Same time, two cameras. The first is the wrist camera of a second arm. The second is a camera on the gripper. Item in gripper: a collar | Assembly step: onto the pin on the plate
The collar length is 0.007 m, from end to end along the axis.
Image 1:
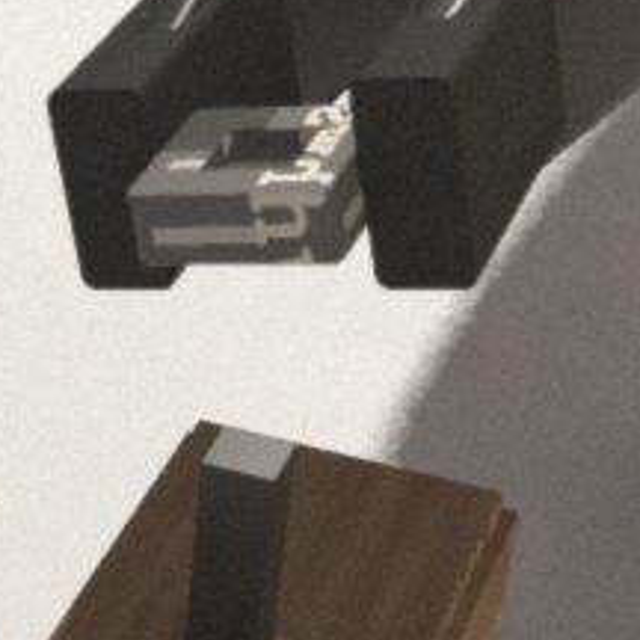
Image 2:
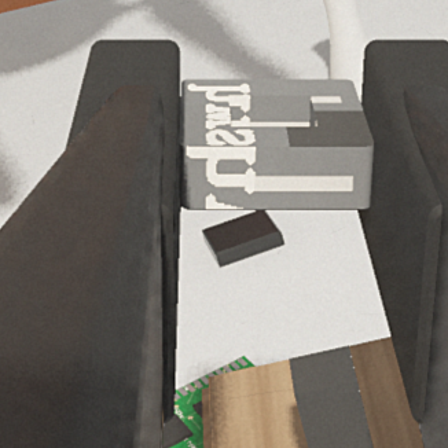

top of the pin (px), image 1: [249, 452]
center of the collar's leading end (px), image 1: [272, 220]
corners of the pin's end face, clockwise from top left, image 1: [225, 425], [296, 443], [274, 480], [201, 462]
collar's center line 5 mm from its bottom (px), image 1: [264, 166]
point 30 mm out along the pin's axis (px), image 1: [281, 153]
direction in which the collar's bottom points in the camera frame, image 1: [0.20, 0.87, 0.46]
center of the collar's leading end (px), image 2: [270, 171]
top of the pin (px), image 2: [321, 369]
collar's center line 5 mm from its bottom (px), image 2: [271, 126]
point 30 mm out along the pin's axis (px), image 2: [258, 123]
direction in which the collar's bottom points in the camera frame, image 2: [0.00, 0.92, 0.40]
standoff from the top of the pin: 2.41 cm
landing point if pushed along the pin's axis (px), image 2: [319, 364]
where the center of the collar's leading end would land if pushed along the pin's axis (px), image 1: [247, 457]

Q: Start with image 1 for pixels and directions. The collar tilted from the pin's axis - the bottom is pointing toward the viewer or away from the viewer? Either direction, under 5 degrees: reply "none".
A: none

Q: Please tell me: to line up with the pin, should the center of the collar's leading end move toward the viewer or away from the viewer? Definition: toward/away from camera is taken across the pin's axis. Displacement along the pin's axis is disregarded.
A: away

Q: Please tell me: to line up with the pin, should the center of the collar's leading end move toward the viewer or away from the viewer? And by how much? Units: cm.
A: away, 0.09 cm

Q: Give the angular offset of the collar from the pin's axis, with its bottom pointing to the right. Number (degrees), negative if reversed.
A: +14

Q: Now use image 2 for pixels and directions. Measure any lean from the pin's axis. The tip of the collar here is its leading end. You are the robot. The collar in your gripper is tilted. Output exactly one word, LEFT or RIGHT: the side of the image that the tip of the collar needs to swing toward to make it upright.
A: RIGHT

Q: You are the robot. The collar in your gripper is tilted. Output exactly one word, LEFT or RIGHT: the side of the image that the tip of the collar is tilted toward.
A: LEFT
